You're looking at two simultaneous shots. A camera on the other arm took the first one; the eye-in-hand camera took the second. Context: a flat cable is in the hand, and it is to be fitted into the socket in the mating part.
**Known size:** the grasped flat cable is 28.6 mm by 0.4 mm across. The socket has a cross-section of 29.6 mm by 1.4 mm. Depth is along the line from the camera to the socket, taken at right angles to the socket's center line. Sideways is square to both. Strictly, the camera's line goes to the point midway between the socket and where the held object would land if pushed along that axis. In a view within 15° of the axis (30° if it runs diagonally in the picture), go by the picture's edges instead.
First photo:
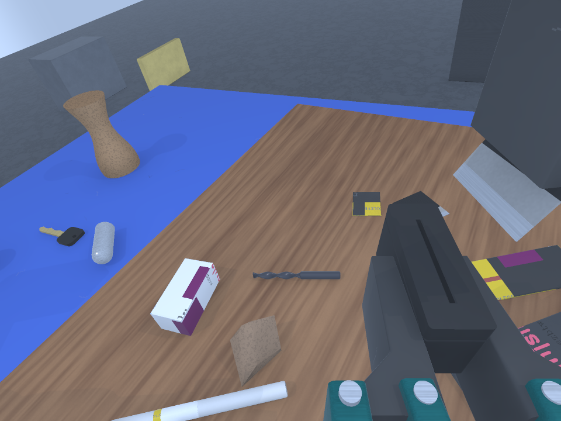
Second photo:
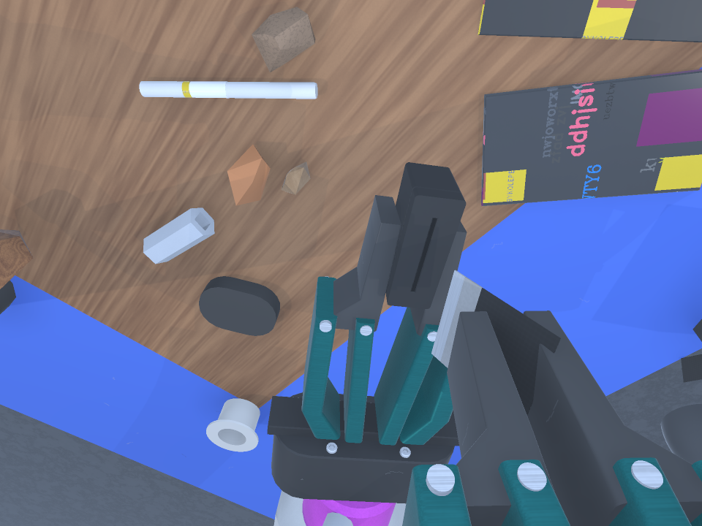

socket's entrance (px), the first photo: [433, 255]
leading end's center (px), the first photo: [479, 203]
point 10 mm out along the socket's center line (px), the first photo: [444, 230]
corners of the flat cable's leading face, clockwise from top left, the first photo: [454, 176], [455, 176], [514, 239], [512, 238]
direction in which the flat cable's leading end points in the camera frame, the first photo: [-0.48, 0.74, 0.47]
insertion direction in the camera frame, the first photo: [0.02, 0.74, 0.67]
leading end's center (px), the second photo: [442, 313]
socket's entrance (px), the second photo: [423, 257]
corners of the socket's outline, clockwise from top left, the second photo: [433, 218], [437, 218], [414, 292], [410, 291]
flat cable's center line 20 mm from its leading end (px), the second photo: [496, 355]
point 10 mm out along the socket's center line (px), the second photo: [428, 277]
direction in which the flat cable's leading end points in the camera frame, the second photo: [-0.53, -0.44, 0.72]
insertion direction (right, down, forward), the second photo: [-0.02, -0.60, 0.80]
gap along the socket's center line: 22.1 mm
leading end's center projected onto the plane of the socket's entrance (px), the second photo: [429, 267]
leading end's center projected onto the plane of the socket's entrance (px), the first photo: [449, 265]
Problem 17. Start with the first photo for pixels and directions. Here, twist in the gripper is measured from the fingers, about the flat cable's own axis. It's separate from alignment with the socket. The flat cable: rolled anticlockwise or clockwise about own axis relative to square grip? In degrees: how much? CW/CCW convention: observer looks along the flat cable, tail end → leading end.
9° clockwise
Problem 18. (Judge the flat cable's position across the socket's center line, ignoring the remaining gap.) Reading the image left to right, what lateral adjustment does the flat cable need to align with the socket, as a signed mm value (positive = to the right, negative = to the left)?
-4.5 mm
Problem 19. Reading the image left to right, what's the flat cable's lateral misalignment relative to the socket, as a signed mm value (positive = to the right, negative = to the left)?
+4.5 mm
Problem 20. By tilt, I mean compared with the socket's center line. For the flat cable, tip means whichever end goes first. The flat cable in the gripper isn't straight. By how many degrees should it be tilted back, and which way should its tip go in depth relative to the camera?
25°, tip away from the camera
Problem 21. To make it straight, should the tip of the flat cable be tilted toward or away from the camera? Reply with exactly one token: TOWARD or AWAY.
AWAY
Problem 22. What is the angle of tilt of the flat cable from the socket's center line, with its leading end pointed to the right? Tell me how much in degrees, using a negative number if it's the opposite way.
-19
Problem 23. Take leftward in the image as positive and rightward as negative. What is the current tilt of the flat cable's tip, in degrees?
19°
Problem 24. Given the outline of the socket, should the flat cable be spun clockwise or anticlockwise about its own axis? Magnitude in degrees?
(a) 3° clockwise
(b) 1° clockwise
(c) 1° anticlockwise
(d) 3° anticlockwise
d
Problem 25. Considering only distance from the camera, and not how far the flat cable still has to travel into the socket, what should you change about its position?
Move it farther from the camera
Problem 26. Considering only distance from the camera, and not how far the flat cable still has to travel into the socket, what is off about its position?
It is too close to the camera
